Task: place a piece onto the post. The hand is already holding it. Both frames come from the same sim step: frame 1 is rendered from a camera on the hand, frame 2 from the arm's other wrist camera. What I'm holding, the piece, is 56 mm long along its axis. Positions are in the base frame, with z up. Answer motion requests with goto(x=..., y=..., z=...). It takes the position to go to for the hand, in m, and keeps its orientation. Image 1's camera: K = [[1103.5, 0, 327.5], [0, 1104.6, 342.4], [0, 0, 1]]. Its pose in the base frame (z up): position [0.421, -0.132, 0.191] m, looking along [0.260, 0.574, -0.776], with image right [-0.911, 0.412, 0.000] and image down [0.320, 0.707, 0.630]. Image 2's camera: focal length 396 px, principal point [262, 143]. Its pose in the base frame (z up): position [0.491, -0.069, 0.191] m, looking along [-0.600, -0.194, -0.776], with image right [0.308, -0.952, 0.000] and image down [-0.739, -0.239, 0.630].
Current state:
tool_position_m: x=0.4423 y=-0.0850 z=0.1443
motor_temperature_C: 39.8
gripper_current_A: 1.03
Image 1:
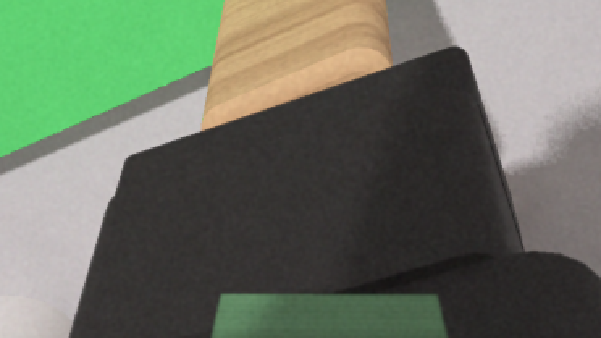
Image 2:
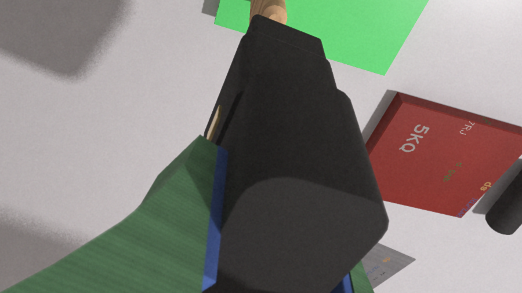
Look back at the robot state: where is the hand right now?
x=0.4423 y=-0.0850 z=0.1443
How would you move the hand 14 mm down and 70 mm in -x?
goto(x=0.3723, y=-0.0850, z=0.1303)
